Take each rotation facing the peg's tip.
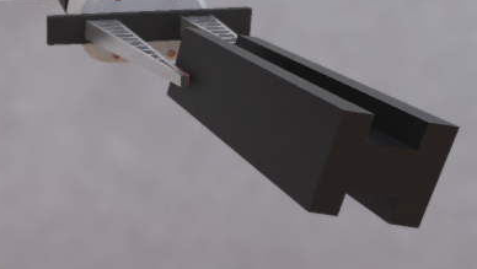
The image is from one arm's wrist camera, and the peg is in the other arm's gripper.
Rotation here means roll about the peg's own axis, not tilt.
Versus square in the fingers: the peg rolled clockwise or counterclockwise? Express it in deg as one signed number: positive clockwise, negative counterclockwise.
11
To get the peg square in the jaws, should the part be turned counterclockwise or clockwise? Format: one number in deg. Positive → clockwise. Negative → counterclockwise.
-11
